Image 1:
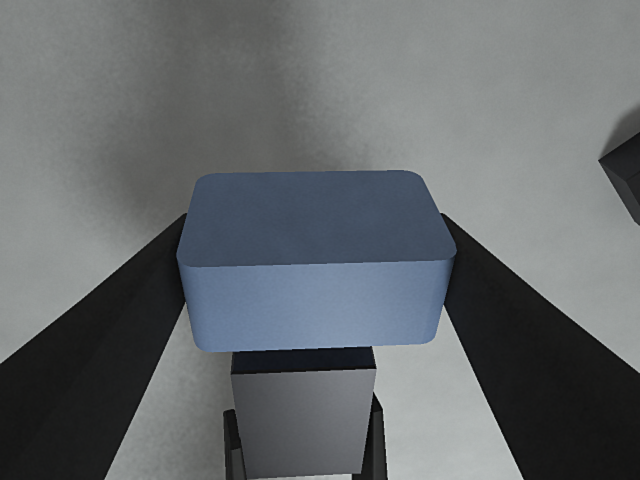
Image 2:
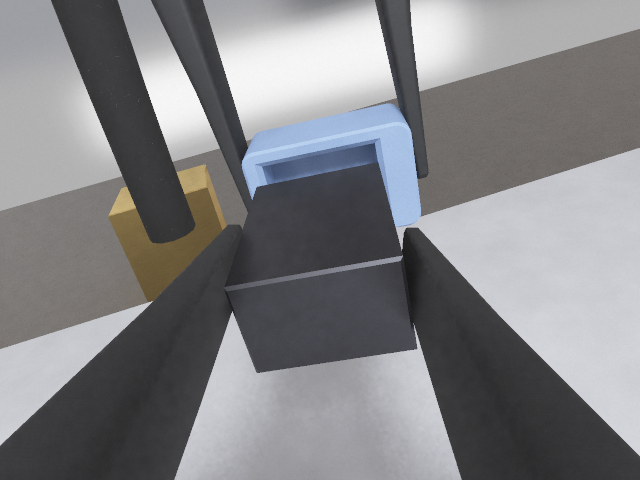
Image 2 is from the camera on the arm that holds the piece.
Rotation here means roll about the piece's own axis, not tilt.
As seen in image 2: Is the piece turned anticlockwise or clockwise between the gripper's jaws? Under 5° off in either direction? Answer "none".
Anticlockwise
